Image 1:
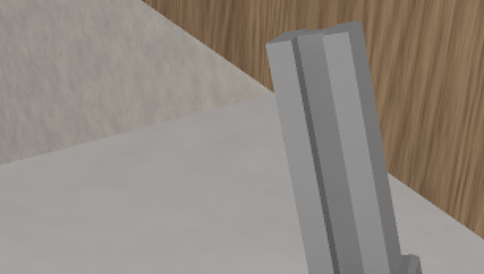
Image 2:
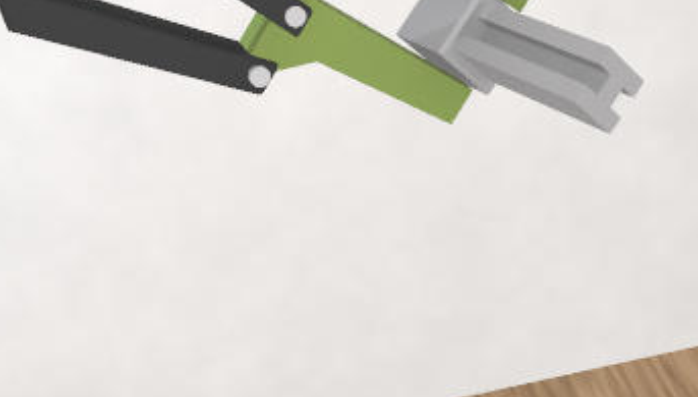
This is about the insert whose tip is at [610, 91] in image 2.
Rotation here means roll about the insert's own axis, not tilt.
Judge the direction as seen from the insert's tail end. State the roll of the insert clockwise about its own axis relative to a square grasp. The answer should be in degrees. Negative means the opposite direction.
-8

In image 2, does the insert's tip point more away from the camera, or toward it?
toward
